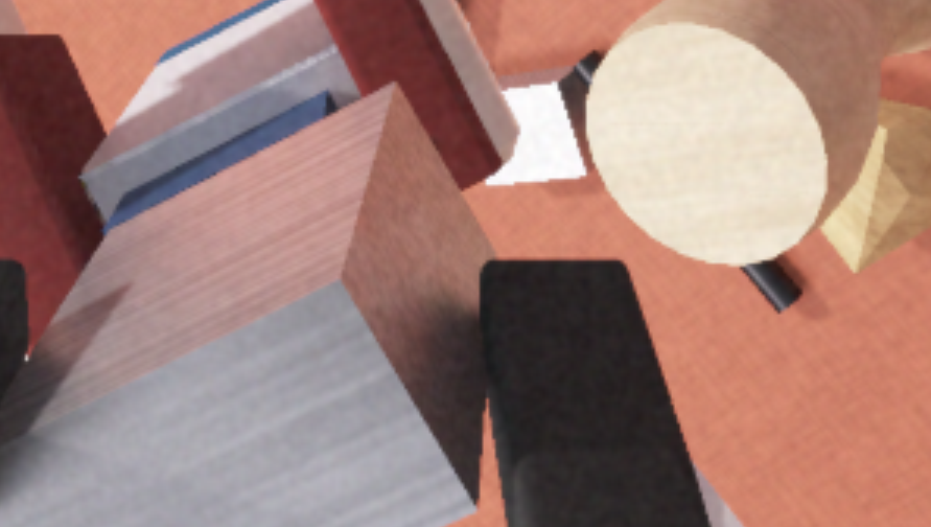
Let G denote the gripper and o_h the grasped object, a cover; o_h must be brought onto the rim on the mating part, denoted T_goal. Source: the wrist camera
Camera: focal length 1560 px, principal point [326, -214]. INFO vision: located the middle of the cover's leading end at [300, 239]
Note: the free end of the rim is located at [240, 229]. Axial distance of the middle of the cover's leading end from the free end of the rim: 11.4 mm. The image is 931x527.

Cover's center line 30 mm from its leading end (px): [221, 460]
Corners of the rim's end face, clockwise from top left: [102, 231], [323, 117], [380, 227], [158, 340]
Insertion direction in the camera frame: [0.03, -0.02, 1.00]
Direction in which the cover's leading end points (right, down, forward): [0.14, -0.15, 0.98]
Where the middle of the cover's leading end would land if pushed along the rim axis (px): [307, 197]
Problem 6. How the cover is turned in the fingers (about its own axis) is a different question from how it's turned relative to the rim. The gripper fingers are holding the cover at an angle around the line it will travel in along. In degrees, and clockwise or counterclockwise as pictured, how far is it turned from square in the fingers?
30 degrees, counterclockwise
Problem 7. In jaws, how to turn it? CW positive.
+30°
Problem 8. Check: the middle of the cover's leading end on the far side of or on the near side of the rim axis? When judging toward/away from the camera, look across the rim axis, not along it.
Near side
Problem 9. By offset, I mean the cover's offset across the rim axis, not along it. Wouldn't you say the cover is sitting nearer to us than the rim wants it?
Yes
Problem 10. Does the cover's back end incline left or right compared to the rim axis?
Left
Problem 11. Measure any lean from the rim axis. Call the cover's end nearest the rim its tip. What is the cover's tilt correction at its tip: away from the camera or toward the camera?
The tip needs 8° away from the camera.
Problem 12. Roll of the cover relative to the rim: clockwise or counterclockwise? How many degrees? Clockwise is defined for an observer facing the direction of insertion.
Counterclockwise, 2 degrees
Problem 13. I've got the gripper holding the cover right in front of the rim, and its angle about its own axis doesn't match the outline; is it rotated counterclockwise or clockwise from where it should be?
It's rotated 2° counterclockwise from where it should be.
